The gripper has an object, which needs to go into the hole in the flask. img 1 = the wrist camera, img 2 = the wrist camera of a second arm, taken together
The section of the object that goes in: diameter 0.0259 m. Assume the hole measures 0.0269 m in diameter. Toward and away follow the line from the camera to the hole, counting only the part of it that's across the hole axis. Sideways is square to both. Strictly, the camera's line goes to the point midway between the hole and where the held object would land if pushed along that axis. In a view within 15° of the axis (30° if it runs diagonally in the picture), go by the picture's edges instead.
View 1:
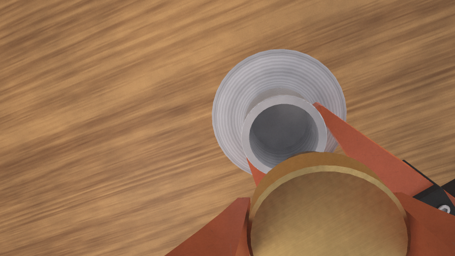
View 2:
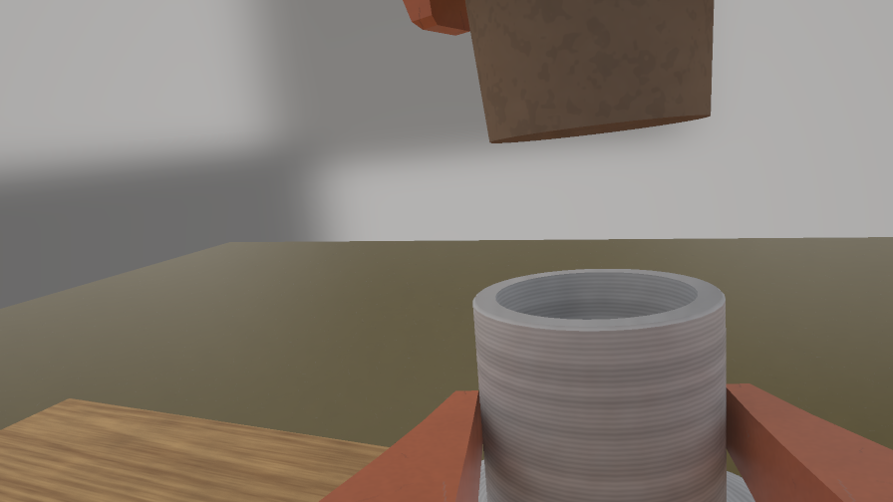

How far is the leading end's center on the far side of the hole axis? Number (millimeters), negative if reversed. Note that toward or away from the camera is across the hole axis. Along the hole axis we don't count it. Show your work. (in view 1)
View 1: leading end at [309, 185], hole at [283, 137]
View 2: leading end at [595, 130], hole at [592, 292]
Let g be the gap along the axis, d the offset away from view 1's camera, and s the offset to the right in view 1
s ≈ 3.2 mm
In view 1 it looks 17.3 mm out along the axis: 0.27 g + 0.96 d - 0.05 s = 17.3
In view 2 it looks 18.0 mm out along the axis: 0.97 g - 0.23 d - 0.04 s = 18.0
Solving: g = 21.6 mm, d = 12.1 mm
Answer: +12.1
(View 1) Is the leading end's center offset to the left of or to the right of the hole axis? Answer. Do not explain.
Right
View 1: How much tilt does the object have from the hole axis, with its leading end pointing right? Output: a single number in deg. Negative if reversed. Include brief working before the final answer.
Leading end at [309, 185]
30 mm back along its center line: [325, 239]
If it were straight, that would be at [330, 239]
The difference has a component of 5.2 px left
At about 4.45 px/mm, that's 5.2 / 4.45 = 1.2 mm
Its rear end leans asin(1.2 / 30) = 2° that way, so its leading end points right
Answer: +2
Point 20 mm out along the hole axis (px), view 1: [288, 153]
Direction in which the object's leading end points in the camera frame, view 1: [0.15, -0.23, 0.96]
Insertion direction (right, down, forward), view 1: [0.11, -0.22, 0.97]
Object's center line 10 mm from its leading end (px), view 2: [588, 38]
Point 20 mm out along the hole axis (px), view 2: [586, 145]
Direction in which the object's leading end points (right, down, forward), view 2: [0.11, 0.99, 0.13]
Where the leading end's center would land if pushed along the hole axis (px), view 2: [602, 317]
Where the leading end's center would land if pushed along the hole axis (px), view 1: [301, 163]
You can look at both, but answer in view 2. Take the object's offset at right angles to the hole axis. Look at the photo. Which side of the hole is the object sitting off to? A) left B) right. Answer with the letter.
B
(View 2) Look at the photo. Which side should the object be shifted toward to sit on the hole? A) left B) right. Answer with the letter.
A
